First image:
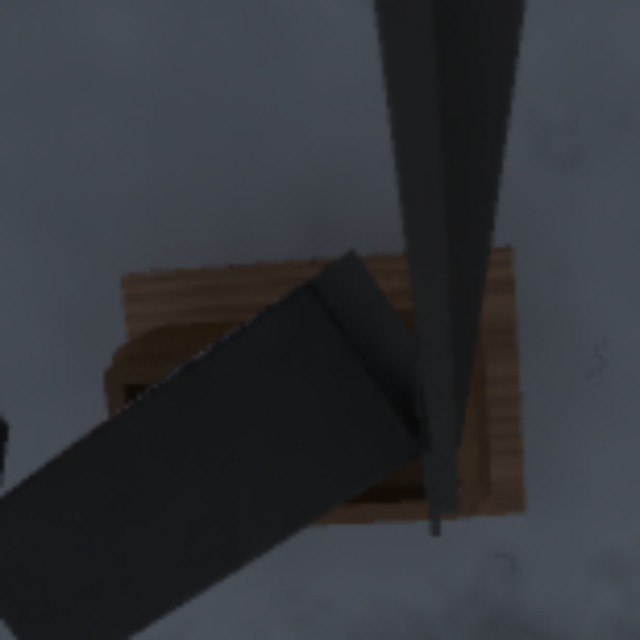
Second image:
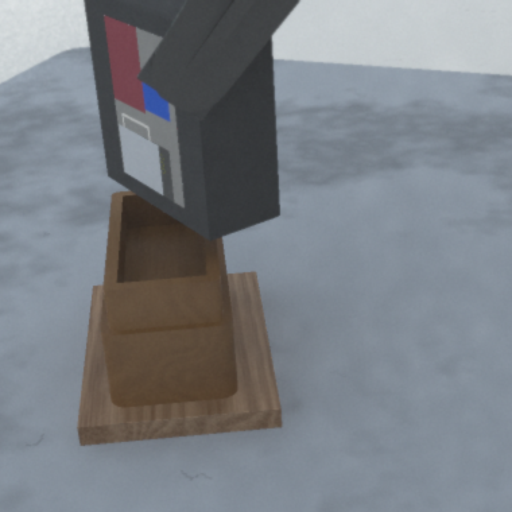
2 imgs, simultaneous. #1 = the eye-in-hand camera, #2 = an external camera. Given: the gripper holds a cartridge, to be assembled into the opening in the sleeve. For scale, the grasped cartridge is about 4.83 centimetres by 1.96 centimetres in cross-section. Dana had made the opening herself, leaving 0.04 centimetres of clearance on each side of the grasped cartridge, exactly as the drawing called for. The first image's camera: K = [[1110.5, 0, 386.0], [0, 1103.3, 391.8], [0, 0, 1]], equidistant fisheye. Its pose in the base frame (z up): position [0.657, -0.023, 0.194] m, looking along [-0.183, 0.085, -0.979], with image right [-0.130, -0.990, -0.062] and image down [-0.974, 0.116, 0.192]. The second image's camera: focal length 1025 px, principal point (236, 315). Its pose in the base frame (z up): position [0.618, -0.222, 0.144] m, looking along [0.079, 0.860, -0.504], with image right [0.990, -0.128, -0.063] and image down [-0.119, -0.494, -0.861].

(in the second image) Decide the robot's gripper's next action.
Roll the cartridge 30° clockwise, as seen from its rear end. Move the cartridge 7.8 mm left and 3.4 mm toward the camera. Then slide it straight in.

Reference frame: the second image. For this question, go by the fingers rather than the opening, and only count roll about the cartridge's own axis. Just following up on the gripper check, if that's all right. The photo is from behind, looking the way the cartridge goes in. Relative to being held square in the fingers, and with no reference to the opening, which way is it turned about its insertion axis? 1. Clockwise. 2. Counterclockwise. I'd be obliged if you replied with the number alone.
2

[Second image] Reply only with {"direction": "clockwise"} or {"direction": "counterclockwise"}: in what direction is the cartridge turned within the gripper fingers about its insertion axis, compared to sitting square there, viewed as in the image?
{"direction": "counterclockwise"}
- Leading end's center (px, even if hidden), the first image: (251, 402)
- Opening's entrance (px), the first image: (289, 442)
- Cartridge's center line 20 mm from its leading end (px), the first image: (224, 434)
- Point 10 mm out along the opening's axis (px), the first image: (278, 459)
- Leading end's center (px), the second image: (189, 196)
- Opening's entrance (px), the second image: (161, 232)
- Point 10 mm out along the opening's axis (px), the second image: (157, 194)
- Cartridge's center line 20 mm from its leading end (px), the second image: (182, 118)
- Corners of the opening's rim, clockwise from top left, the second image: (122, 195), (199, 189), (206, 275), (116, 283)
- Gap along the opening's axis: 7.2 mm
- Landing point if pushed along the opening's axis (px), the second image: (192, 223)
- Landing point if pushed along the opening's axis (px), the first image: (260, 392)

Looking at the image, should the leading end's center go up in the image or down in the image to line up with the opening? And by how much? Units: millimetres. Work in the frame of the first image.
7.5 mm down

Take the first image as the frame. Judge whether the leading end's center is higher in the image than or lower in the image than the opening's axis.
Higher

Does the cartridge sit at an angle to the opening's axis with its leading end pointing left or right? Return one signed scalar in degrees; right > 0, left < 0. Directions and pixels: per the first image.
-1
